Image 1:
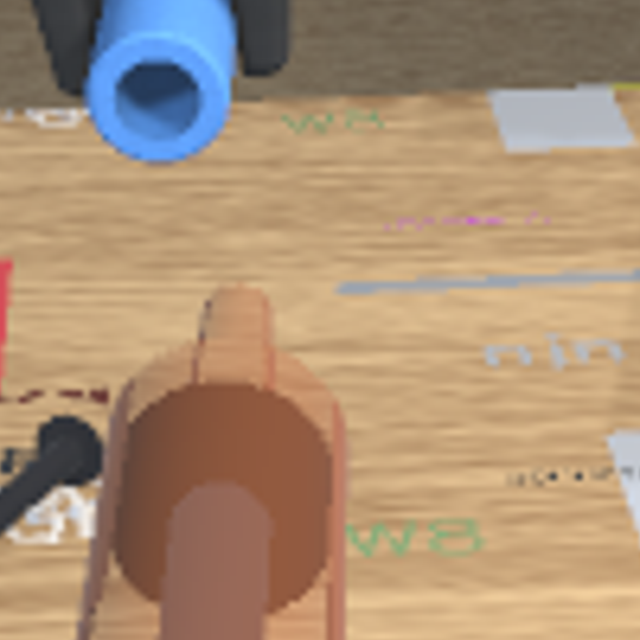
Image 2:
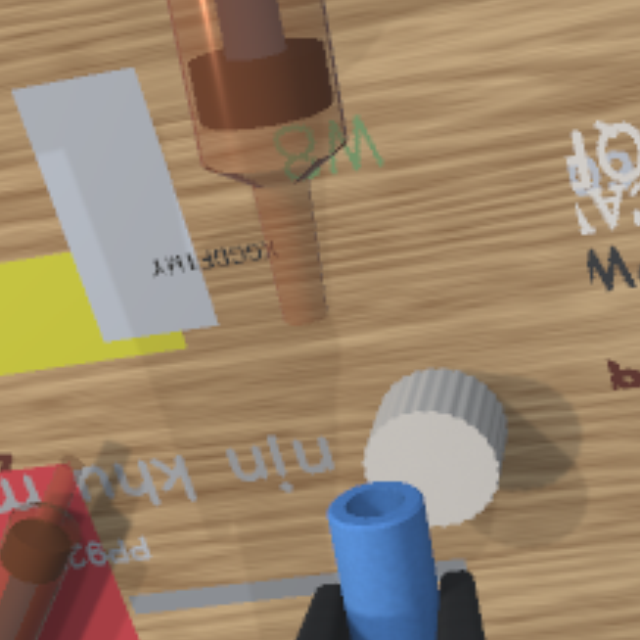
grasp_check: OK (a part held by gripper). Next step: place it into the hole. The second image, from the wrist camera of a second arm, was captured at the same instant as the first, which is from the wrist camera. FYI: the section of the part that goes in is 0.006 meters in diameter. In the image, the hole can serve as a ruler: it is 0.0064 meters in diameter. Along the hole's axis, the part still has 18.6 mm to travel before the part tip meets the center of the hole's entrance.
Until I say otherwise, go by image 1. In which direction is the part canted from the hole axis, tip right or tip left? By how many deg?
0 degrees

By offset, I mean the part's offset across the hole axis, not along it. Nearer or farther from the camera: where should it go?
nearer

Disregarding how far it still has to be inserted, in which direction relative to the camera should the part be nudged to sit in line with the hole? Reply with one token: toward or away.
toward

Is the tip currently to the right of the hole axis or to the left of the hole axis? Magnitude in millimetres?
7.4 mm right

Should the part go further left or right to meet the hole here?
left
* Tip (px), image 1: (238, 314)
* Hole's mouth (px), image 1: (157, 100)
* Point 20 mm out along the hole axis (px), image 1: (139, 216)
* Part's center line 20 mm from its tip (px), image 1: (226, 456)
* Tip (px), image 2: (305, 317)
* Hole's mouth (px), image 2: (375, 502)
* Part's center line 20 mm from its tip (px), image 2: (271, 137)
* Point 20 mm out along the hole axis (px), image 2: (344, 329)
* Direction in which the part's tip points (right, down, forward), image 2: [0.13, 0.92, 0.37]
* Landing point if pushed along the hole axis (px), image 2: (334, 469)
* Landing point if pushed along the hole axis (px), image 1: (247, 201)
